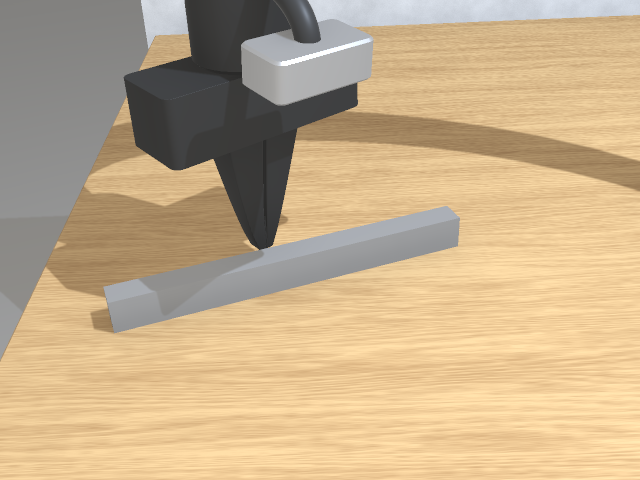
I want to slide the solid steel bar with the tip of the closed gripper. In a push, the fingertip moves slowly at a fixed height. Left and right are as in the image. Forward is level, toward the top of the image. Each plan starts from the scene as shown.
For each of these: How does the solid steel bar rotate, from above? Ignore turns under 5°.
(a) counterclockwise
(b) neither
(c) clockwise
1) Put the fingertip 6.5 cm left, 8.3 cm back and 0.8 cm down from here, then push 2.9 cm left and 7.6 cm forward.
c
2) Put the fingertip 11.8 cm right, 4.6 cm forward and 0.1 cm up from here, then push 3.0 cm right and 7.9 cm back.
c
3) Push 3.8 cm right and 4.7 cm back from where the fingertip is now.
a
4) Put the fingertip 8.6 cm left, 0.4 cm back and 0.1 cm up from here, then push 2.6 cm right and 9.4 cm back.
a
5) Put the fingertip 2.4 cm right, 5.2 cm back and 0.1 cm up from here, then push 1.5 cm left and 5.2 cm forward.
c
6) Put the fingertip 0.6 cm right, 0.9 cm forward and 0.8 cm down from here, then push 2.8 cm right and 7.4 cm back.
a
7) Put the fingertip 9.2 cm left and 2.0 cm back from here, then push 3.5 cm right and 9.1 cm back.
a
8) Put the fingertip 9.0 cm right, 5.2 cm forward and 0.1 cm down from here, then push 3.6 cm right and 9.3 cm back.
c
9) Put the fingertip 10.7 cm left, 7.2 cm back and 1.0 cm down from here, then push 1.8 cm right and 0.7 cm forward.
b
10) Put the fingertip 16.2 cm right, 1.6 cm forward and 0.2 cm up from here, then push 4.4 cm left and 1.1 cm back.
b
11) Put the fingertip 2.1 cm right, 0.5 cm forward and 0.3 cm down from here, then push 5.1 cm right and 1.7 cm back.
c
